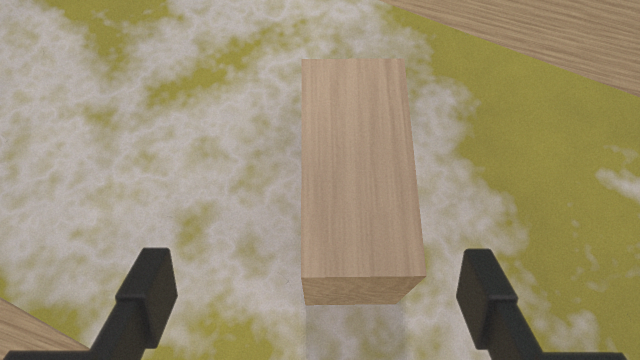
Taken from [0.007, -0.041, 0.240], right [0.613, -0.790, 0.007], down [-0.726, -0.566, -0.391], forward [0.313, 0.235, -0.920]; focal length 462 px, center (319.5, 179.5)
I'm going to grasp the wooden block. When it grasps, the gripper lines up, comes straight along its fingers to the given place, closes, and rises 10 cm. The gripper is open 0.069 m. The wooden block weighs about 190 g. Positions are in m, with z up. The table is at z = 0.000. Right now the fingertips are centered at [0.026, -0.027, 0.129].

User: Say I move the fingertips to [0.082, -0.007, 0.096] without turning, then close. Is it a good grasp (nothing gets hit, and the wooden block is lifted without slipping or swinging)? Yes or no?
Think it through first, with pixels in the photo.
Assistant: Open fingertips: [271, 131] and [465, 133]
Their height above the table: 0.096 m
Way in: clear.
Between the pads: nothing. They close 0.025 m to the side of it.
Answer: No
